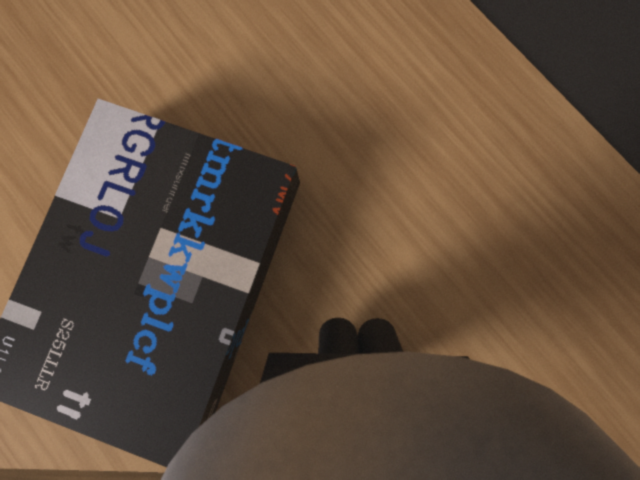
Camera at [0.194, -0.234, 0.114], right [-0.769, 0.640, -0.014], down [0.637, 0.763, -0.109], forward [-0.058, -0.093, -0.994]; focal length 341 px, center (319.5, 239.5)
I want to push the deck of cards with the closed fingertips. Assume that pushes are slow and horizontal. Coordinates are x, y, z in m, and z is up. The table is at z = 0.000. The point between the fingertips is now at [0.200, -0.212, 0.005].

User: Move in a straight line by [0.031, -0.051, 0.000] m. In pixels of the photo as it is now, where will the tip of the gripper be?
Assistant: [178, 281]

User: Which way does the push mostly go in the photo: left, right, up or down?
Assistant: left

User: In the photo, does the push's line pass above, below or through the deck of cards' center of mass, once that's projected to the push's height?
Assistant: Through it

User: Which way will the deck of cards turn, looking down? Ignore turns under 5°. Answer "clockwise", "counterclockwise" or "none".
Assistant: none

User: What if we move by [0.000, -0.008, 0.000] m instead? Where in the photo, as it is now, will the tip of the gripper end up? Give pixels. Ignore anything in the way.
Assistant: [338, 324]
